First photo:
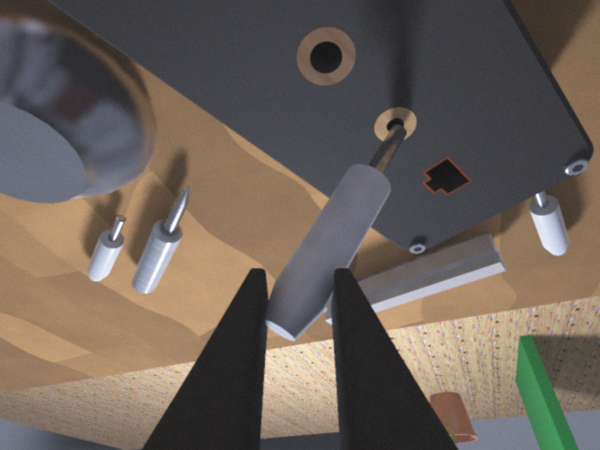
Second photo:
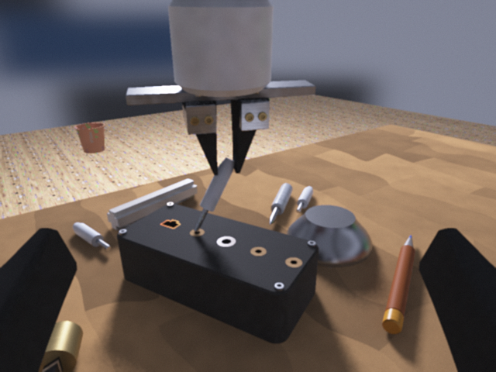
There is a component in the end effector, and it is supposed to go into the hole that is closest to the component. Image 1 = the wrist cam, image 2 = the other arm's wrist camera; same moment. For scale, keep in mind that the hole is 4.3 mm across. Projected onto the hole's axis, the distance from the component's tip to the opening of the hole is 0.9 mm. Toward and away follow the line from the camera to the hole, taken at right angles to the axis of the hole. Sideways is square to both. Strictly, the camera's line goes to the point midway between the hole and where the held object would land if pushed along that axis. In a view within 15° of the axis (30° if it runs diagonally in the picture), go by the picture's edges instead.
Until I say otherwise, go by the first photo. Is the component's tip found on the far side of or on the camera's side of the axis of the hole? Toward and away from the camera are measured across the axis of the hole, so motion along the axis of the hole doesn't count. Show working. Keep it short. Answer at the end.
The first photo: tip at [399, 129], hole at [395, 125]
The second photo: tip at [195, 231], hole at [197, 232]
Let g be the gap along the axis, d the offset away from the first photo's camera, and s the offset to the right in the first photo
s ≈ 0.8 mm
In the first photo it looks 1.3 mm out along the axis: 0.6 g + 0.8 d - 0.01 s = 1.3
In the second photo it looks 1.0 mm out along the axis: 0.87 g + 0.44 d - 0.23 s = 1.0
Solving: g = 0.9 mm, d = 1.0 mm
Answer: far side
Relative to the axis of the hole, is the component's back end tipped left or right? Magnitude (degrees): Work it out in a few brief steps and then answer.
Tip at [399, 129]
50 mm back along its center line: [294, 303]
If it were straight, that would be at [455, 321]
The difference has a component of 153.0 px left
At about 5.84 px/mm, that's 153.0 / 5.84 = 26.2 mm
Its back end leans asin(26.2 / 50) = 32° that way, so its tip points right
Answer: 32° left
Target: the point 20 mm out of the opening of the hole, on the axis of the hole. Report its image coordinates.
[410, 182]
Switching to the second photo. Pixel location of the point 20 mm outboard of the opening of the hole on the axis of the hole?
[195, 206]
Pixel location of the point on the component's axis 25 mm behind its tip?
[211, 199]
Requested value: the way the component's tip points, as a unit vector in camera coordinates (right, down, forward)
[-0.44, 0.89, 0.08]
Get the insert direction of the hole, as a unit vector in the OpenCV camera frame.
[0.01, 0.92, 0.39]
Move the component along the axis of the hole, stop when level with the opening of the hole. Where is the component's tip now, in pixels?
[195, 232]
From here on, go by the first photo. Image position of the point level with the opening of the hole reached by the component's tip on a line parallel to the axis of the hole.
[399, 127]
